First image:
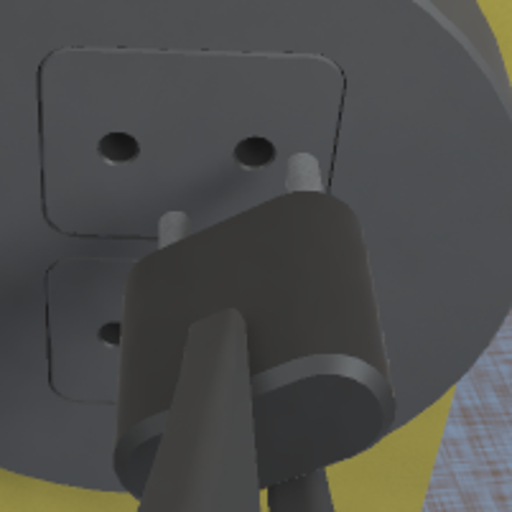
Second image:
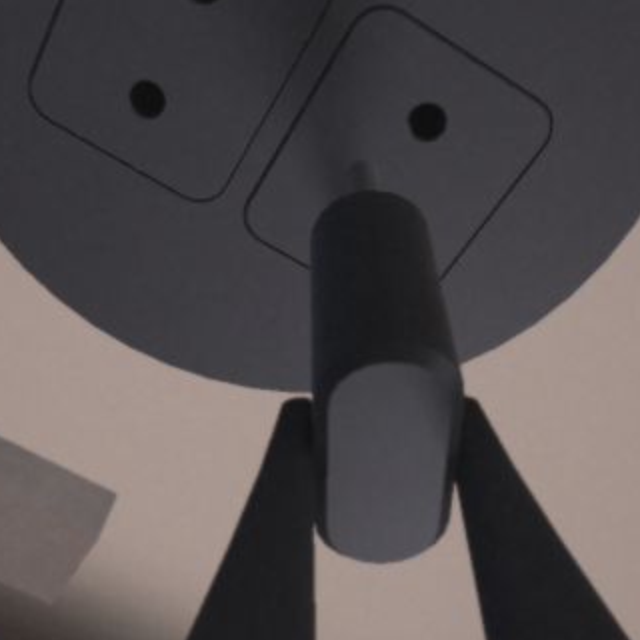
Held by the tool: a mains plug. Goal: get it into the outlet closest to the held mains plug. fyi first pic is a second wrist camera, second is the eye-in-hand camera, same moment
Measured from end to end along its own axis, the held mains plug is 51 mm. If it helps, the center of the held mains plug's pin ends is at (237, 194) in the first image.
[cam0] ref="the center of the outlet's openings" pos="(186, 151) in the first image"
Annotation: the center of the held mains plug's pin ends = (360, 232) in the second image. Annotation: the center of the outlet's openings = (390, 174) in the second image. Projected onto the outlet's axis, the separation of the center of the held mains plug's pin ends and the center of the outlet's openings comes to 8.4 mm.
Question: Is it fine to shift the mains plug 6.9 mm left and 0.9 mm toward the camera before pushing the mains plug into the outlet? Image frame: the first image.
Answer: Not yet. Tilt the mains plug's tail end 7.2° away from the camera, pivoting on its leading end. Turn it 30.6° clockwise, as seen from its tail end. Then make that move, and push it straight in.
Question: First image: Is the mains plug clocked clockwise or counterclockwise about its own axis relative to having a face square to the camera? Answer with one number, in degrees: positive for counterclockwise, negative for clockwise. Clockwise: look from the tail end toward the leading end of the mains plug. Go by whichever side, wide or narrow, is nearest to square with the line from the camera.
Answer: 23.8
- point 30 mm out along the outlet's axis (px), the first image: (183, 299)
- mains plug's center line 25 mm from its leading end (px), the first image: (243, 303)
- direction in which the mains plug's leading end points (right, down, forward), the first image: [0.06, -0.62, 0.78]
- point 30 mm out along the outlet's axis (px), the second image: (384, 265)
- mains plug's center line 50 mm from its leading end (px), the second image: (385, 469)
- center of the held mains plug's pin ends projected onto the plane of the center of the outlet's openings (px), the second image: (363, 209)
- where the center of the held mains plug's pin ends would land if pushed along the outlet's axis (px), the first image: (236, 156)
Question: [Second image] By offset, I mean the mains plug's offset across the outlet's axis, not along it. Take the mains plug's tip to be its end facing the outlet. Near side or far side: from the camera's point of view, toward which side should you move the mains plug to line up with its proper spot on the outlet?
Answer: Near side
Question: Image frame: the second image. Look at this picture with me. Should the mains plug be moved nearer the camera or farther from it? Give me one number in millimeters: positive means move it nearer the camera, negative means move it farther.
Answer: +6.0 mm
